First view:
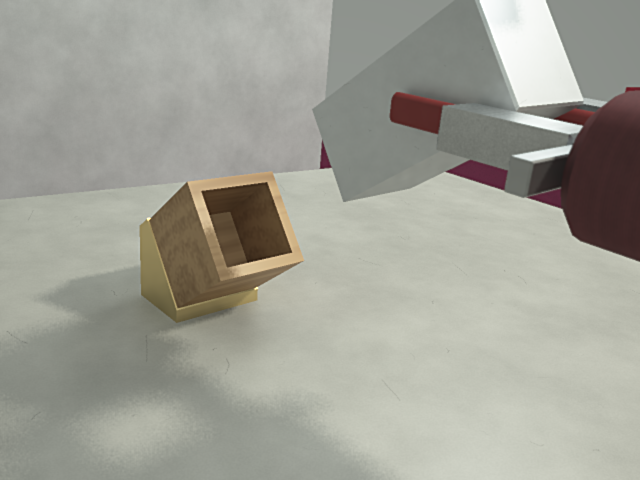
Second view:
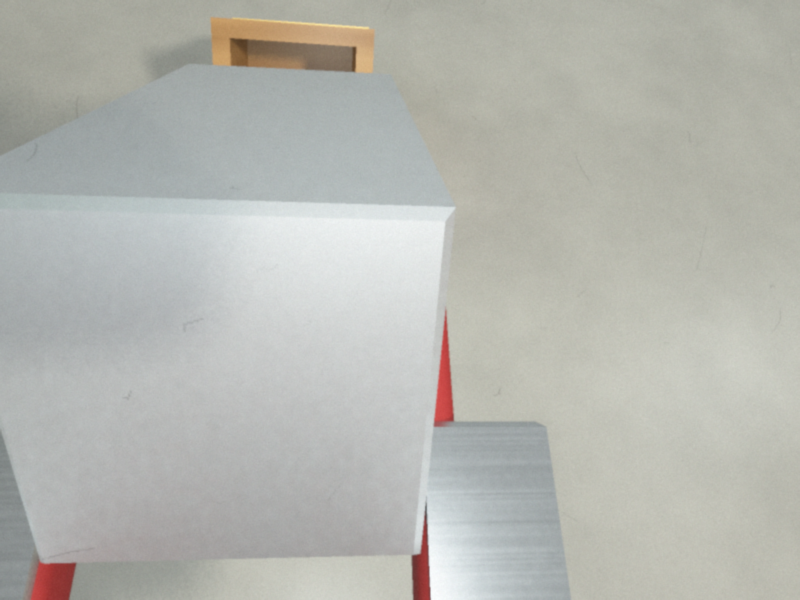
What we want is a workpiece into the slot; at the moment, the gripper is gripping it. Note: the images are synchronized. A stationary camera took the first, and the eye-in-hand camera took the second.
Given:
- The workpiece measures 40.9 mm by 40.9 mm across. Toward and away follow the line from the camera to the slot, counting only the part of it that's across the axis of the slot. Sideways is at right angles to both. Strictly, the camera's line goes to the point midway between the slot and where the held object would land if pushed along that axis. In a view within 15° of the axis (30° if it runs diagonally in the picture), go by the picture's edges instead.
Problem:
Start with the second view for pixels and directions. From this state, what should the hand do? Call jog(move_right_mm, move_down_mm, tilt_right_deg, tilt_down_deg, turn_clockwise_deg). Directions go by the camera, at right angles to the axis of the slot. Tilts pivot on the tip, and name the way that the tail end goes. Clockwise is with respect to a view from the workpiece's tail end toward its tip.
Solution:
jog(-5.2, -2.8, 1, -4, 1)
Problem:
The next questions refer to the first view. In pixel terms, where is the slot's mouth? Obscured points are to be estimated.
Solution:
[248, 222]
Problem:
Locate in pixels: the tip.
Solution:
[361, 151]
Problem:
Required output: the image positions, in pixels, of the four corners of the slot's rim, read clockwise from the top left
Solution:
[201, 190], [267, 181], [292, 252], [226, 267]
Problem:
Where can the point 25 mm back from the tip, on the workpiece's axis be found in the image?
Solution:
[400, 127]
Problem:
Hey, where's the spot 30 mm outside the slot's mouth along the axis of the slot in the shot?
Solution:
[276, 201]
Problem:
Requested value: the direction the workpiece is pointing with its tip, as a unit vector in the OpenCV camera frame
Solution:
[-0.57, 0.27, 0.77]
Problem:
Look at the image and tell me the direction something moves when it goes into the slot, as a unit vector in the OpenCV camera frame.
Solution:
[-0.57, 0.33, 0.75]
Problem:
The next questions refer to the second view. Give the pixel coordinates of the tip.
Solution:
[293, 166]
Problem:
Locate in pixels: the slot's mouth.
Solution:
[293, 107]
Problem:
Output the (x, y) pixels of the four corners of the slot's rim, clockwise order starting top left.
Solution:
[229, 37], [356, 46], [352, 170], [234, 165]
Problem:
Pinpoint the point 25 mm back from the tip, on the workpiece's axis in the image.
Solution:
[283, 201]
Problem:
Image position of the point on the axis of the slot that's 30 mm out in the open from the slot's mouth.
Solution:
[288, 118]
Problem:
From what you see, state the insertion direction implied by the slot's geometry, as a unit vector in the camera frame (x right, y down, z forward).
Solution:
[-0.10, -0.40, 0.91]
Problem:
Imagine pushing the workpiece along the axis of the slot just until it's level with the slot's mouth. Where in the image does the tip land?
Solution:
[309, 115]
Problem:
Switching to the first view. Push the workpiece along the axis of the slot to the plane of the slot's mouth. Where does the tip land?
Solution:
[257, 225]
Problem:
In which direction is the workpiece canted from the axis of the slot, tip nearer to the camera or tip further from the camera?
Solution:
further
